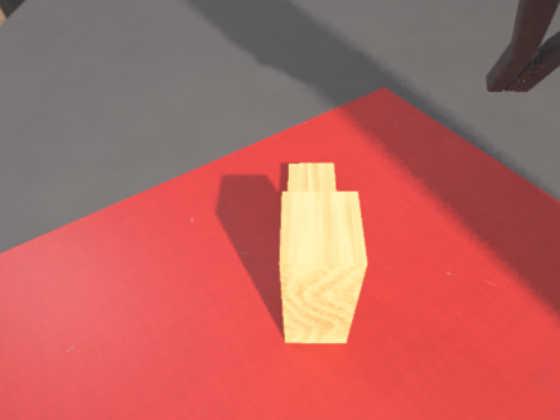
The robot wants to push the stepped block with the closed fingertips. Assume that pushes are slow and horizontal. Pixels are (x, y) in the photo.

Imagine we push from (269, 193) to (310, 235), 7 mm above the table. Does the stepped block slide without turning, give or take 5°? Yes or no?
No
